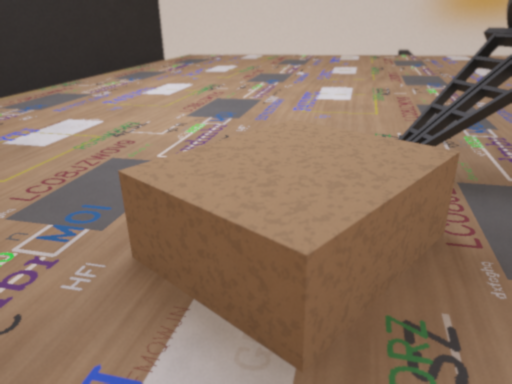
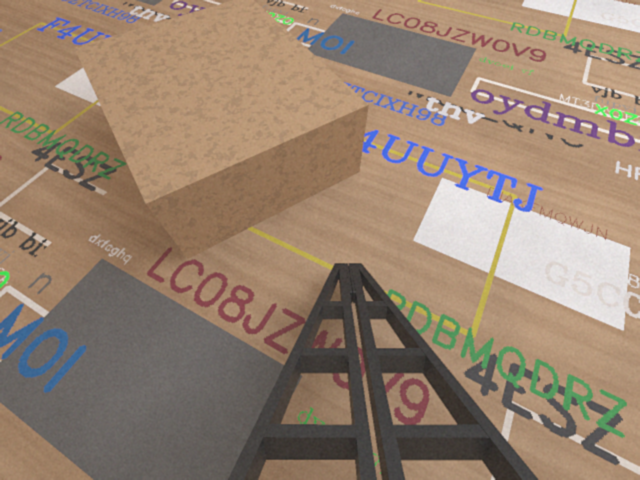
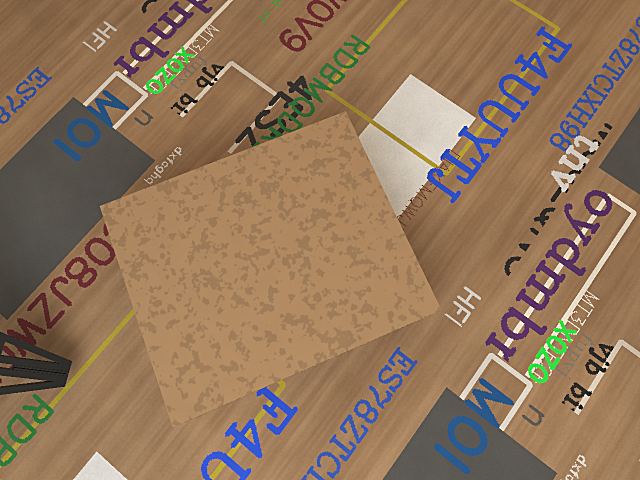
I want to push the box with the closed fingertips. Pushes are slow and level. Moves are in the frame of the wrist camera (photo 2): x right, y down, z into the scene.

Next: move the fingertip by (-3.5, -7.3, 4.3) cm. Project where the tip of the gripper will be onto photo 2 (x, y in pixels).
(274, 122)

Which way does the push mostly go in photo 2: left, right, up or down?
up

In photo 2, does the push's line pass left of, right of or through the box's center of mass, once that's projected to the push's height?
Right of it

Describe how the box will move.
It slides, and turns counterclockwise by about 20° (seen from above).
